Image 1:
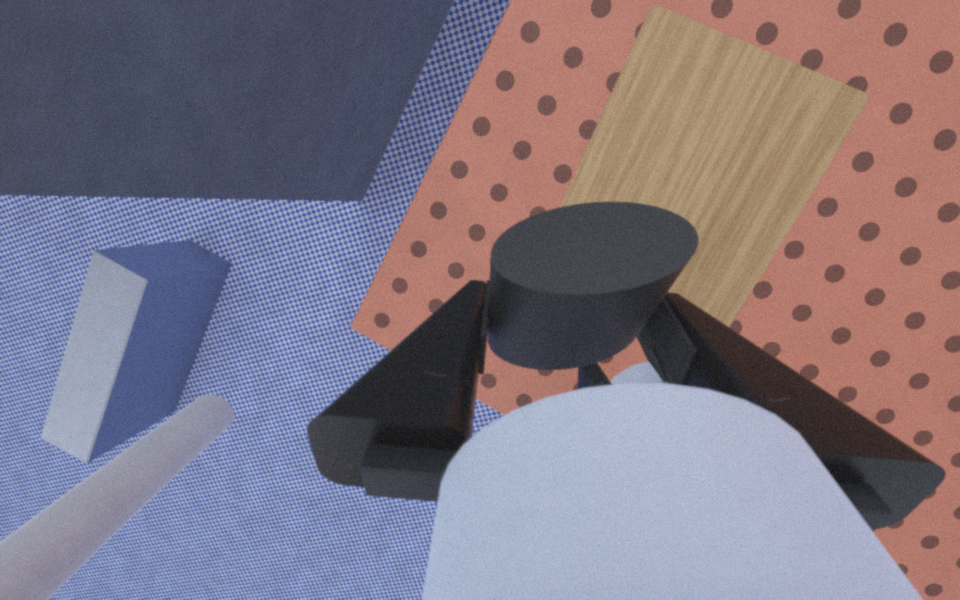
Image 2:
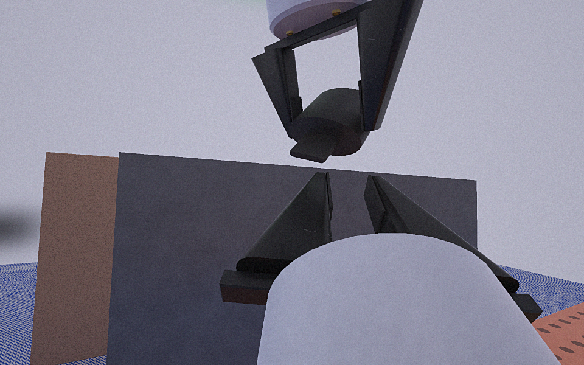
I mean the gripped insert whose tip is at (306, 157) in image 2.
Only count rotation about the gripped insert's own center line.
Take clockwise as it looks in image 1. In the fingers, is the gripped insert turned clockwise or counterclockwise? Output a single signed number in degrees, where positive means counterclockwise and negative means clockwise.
16
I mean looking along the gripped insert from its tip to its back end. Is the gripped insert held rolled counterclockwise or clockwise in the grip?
Clockwise
